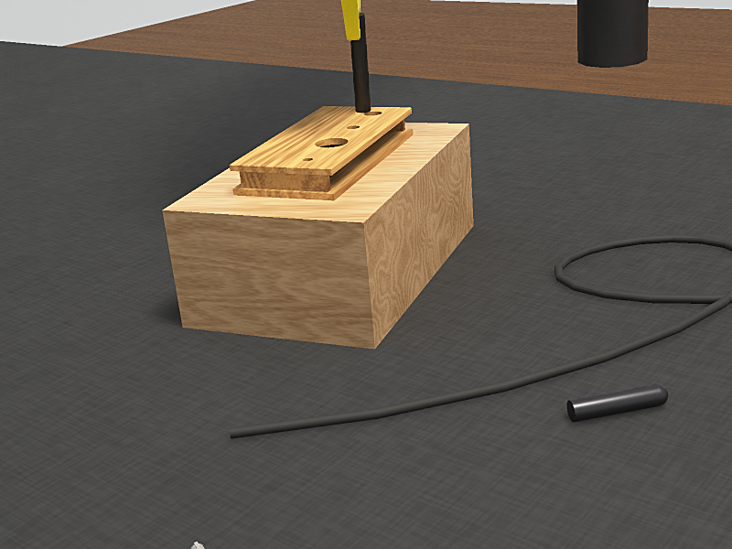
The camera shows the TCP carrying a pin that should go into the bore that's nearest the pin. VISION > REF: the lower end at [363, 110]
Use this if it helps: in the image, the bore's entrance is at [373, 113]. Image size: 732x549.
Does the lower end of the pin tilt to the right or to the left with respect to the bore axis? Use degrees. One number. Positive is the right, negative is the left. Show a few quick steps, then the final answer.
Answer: Lower end at [363, 110]
30 mm back along its center line: [359, 53]
If it were straight, that would be at [358, 52]
The difference has a component of 0.9 px to the right
At about 1.97 px/mm, that's 0.9 / 1.97 = 0.5 mm
Its top leans asin(0.5 / 30) = 1° that way, so its lower end points to the left
Answer: -1
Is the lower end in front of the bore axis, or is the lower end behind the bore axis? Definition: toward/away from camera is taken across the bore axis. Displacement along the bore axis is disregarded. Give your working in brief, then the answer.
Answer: Lower end at [363, 110], bore at [373, 113]
Gap along the axis ≈ 0.5 mm
Pushed straight in, it lands at [363, 111]
Its miss has a component of 2.8 px away from the viewer
Scale that way ≈ 0.48 px/mm
Offset = 2.8 / 0.48 = 5.8 mm
Answer: behind
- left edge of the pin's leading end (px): [355, 110]
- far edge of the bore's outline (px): [372, 111]
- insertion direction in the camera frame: [0.08, 0.92, 0.39]
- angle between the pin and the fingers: 6 degrees
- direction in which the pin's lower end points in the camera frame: [0.07, 0.88, 0.47]
